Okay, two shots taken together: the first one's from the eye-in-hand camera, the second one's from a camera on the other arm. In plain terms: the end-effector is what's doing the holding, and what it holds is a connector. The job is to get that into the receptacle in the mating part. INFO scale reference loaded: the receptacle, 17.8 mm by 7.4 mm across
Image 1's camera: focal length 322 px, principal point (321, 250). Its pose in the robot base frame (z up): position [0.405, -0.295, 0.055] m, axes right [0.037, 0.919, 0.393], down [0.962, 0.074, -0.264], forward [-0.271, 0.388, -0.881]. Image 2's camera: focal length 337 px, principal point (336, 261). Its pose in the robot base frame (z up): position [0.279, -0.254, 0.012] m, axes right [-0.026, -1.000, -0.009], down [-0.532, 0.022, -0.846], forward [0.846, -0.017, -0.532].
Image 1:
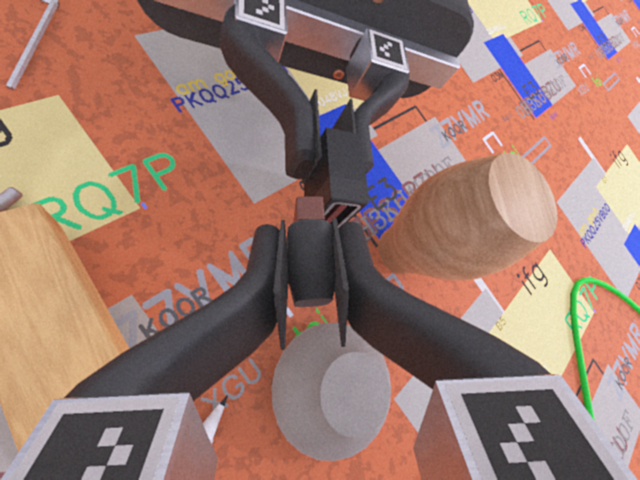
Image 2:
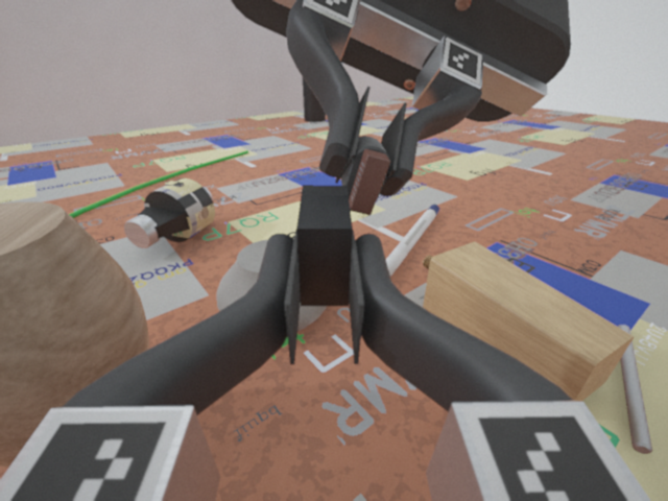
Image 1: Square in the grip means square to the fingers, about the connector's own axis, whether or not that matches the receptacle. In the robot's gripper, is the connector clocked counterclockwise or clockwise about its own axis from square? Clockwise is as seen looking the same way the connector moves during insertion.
clockwise

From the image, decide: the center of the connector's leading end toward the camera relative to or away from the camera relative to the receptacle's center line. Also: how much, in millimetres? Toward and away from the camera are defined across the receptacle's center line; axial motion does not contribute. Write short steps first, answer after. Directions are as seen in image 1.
Image 1: leading end at (306, 210), receptacle at (335, 217)
Image 2: leading end at (369, 187), receptacle at (324, 221)
Let g be the gap along the axis, d the offset away from image 1's camera, and s the offset to the right in image 1
s ≈ -8.1 mm
In image 1 it looks -2.6 mm out along the axis: 0.91 g + 0.41 d + 0.02 s = -2.6
In image 2 it looks 9.7 mm out along the axis: 0.48 g - 0.81 d + 0.34 s = 9.7
Solving: g = 3.4 mm, d = -13.4 mm
Answer: toward, 13.4 mm

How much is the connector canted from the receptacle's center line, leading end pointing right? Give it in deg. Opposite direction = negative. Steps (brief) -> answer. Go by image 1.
Leading end at (306, 210)
20 mm back along its center line: (311, 282)
If it were straight, that would be at (310, 282)
The difference has a component of 1.3 px right
At about 3.96 px/mm, that's 1.3 / 3.96 = 0.3 mm
Its rear end leans asin(0.3 / 20) = 1° that way, so its leading end points left
Answer: -1

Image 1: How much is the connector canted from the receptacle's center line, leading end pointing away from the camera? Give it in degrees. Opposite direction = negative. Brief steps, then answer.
If it were straight, the connector would be seen about 64° from end-on
It's seen about 67° from end-on
Its rear end leans 67 - 64 = 3° away from the camera, so its leading end points toward the camera
Answer: -3

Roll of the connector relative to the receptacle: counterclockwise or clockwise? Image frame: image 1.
counterclockwise

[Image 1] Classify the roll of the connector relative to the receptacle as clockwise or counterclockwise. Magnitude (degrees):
counterclockwise, 14°
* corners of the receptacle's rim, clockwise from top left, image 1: (335, 203), (358, 206), (334, 229), (314, 227)
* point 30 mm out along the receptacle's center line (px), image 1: (342, 314)
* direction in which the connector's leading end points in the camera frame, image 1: [-0.08, -0.96, 0.28]
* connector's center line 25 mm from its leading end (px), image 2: (359, 160)
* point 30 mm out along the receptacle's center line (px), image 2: (324, 181)
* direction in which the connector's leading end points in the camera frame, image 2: [0.06, 0.55, -0.83]
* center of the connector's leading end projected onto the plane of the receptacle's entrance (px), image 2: (370, 191)
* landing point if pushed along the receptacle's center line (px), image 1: (306, 199)
